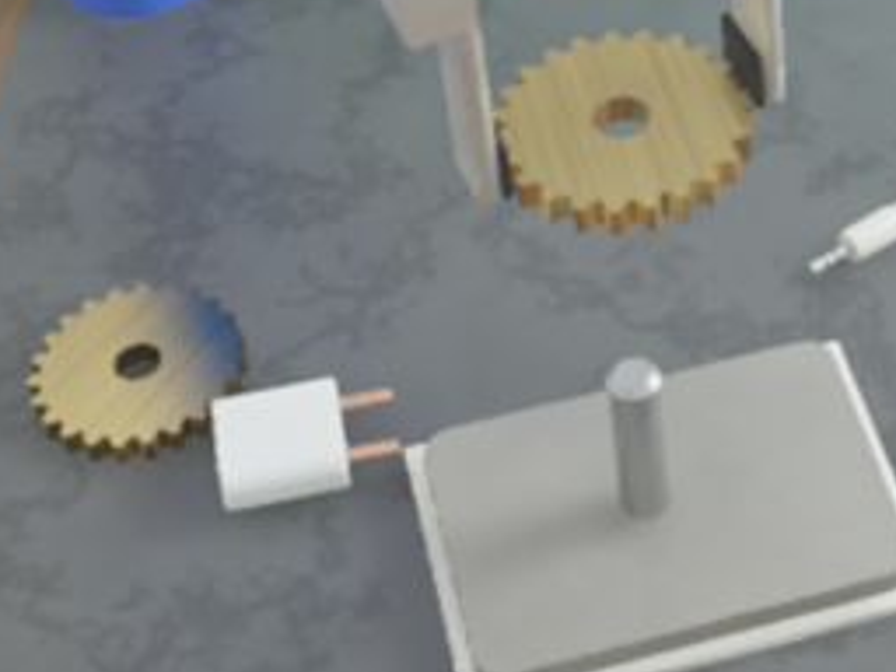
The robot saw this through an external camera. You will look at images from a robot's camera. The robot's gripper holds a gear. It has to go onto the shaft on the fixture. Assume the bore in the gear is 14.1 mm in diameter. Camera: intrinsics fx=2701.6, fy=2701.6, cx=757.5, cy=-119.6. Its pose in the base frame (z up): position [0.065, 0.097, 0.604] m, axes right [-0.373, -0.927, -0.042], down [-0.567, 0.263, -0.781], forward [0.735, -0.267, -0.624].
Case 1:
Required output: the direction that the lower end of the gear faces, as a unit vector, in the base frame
[-0.01, 0.00, -1.00]

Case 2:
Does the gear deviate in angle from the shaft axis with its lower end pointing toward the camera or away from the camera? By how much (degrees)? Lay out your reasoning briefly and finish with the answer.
Lower end at (624, 141)
10 mm back along its center line: (620, 109)
If it were straight, that would be at (620, 109)
The difference has a component of 0.1 px away from the camera
At about 2.96 px/mm, that's 0.1 / 2.96 = 0.0 mm
Its top leans asin(0.0 / 10) = 0° that way
Answer: 0°

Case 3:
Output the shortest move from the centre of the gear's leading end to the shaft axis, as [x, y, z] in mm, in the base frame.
[3.9, 2.8, 0.0]

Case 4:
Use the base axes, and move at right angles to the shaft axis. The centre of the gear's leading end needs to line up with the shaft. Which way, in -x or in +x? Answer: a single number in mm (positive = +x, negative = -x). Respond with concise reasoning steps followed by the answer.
Move right ≈ -3.8 mm, along [-0.27, -0.96, 0.00]
Move away from the camera ≈ 3.0 mm, along [0.96, -0.27, 0.00]
x: -3.8 × -0.27 + 3.0 × 0.96 = 3.9 mm
Answer: 3.9

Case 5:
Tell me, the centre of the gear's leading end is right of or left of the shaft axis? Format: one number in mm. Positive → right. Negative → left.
3.8

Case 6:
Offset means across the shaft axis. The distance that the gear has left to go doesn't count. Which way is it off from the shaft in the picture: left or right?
Right

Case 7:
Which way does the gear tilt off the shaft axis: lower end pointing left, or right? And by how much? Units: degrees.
0°

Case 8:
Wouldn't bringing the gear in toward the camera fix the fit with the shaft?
No

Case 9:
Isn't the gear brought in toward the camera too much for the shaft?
Yes
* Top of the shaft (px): (632, 373)
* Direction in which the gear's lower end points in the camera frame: [0.05, 0.78, 0.62]
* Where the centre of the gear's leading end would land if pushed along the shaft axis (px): (648, 381)
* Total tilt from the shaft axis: 0°
